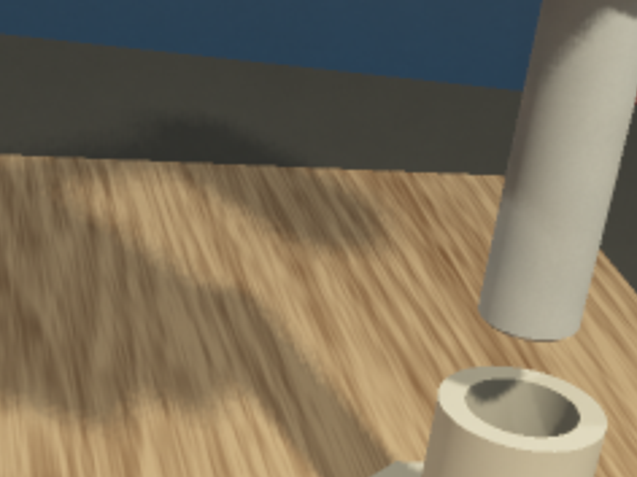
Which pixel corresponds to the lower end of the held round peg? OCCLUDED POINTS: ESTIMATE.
[527, 320]
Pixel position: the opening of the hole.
[522, 407]
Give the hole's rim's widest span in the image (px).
117 px
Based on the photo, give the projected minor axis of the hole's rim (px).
54 px
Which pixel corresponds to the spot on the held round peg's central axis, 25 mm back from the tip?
[554, 203]
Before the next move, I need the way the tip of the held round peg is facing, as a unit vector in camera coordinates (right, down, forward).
[-0.10, 0.87, 0.49]
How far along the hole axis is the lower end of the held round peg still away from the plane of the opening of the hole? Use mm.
18 mm
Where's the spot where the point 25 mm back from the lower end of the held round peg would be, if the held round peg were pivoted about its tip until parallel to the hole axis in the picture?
[554, 203]
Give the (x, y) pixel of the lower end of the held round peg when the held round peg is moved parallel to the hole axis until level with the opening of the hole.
[509, 397]
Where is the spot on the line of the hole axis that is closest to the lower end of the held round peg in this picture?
[540, 329]
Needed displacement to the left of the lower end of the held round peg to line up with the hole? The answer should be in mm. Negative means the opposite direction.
-3
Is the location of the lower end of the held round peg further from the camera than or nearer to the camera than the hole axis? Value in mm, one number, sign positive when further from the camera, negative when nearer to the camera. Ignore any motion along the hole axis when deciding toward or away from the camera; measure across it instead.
+3
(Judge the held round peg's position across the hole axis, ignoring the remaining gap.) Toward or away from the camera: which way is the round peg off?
Away from the camera
